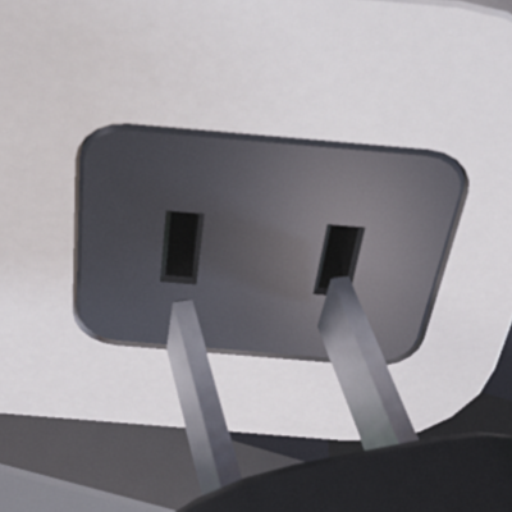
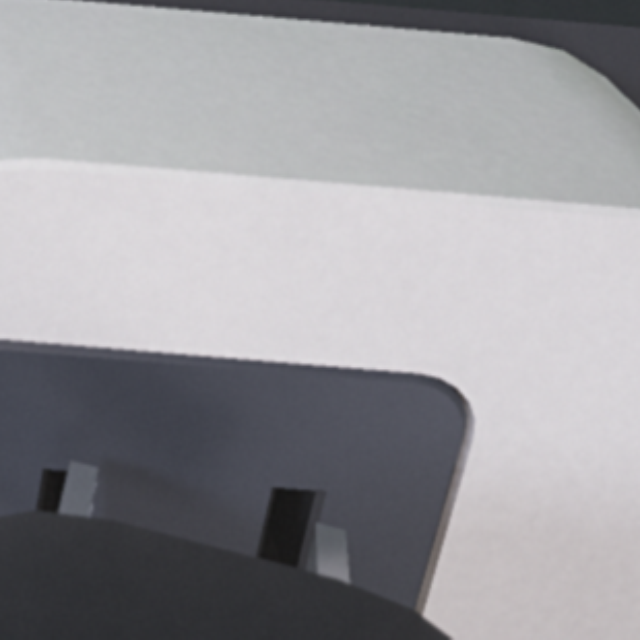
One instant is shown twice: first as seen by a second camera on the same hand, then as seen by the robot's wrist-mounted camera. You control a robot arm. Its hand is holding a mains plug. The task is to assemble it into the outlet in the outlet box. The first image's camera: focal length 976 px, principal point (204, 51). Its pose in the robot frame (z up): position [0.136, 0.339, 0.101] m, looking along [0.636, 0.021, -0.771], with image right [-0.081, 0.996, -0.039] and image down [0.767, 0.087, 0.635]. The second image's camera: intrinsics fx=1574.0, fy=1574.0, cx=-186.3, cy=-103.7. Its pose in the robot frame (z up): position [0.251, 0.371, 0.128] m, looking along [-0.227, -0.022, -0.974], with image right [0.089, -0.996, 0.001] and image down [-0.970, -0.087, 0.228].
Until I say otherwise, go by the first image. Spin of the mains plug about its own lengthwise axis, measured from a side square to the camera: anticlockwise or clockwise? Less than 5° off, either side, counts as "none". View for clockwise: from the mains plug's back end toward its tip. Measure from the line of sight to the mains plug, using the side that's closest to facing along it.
Clockwise

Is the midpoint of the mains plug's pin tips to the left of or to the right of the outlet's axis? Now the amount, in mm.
0.4 mm left

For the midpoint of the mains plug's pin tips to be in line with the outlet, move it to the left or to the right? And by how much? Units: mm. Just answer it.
0.4 mm right

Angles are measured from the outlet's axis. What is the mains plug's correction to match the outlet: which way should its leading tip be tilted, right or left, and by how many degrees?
Right, 15 degrees

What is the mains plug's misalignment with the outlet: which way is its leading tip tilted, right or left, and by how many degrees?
Left, 15 degrees

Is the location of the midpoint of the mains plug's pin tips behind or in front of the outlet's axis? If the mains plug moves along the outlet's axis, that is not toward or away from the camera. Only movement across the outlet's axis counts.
Behind

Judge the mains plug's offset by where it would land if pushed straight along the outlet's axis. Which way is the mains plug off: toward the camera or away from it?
Away from the camera, 2.6 mm.

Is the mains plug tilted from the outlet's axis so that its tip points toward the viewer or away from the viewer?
Toward

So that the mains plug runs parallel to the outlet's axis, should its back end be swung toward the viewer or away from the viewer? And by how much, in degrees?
10° toward
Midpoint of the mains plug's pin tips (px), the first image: (256, 309)
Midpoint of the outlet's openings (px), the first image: (260, 255)
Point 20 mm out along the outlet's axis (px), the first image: (266, 480)
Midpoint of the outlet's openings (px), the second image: (173, 536)
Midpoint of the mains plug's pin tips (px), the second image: (195, 543)
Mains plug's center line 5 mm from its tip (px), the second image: (191, 600)
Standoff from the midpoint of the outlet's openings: 3.4 mm
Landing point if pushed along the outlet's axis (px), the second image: (182, 498)
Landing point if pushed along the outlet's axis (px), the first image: (255, 278)

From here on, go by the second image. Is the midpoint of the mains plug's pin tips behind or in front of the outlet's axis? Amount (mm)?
2.4 mm in front

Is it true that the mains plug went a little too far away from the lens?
No
